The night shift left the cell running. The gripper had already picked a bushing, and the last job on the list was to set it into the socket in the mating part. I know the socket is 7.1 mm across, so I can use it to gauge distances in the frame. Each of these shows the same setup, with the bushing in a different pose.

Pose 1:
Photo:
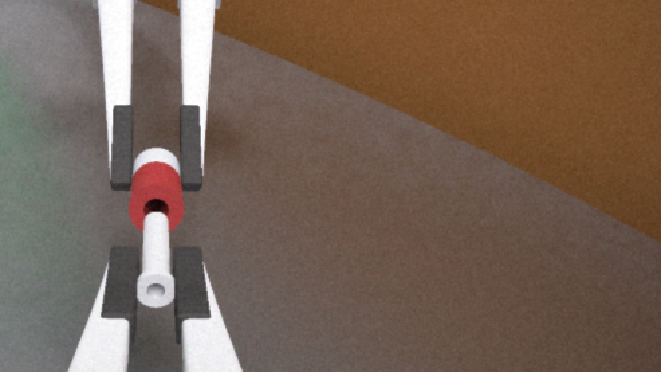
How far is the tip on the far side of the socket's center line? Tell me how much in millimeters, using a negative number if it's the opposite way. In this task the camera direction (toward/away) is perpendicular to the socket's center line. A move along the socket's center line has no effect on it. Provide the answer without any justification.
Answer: 0.0
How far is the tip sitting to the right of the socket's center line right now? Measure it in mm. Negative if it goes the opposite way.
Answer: 0.0
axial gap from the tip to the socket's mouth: 7.9 mm

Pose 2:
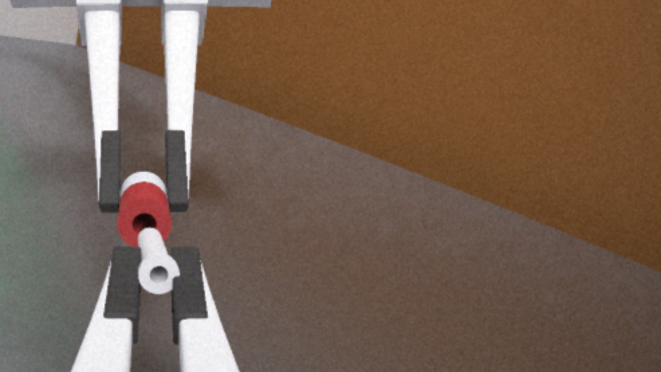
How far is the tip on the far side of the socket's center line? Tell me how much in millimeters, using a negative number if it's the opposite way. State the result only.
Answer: 0.7
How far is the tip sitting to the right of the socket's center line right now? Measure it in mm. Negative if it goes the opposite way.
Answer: 1.3
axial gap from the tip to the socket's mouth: 10.5 mm

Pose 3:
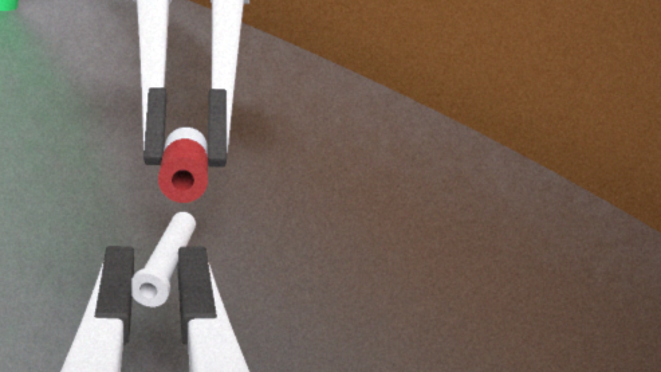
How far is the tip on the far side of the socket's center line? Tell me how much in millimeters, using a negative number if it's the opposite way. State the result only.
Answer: 0.8
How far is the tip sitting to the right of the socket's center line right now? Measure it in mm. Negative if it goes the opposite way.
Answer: 1.4
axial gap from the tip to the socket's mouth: 27.8 mm

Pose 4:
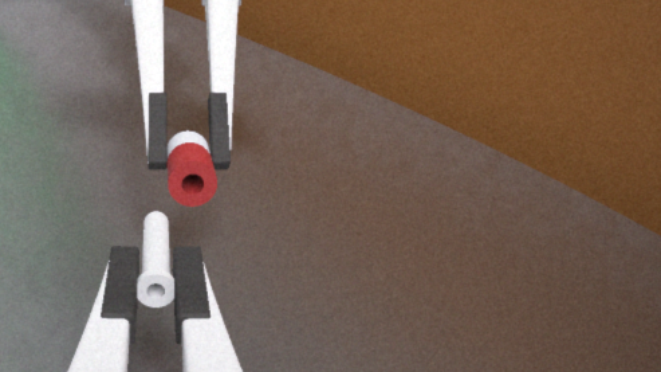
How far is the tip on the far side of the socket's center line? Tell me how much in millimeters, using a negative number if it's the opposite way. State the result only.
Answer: -1.5
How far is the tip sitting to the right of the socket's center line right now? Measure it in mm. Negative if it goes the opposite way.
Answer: -11.5
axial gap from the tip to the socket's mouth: 27.5 mm

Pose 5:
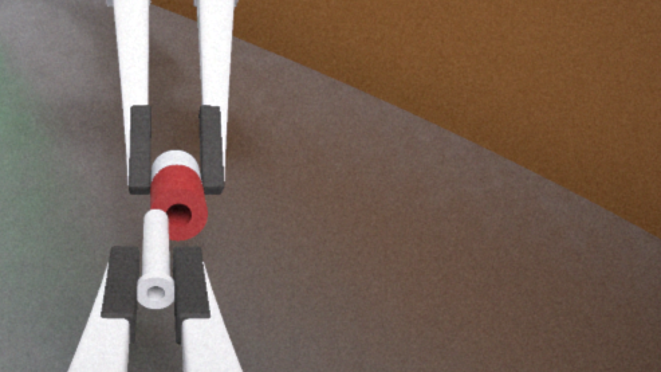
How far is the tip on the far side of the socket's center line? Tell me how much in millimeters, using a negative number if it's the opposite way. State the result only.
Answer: 0.5
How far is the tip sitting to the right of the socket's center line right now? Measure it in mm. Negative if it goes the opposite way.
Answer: -6.2
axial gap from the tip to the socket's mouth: 1.2 mm
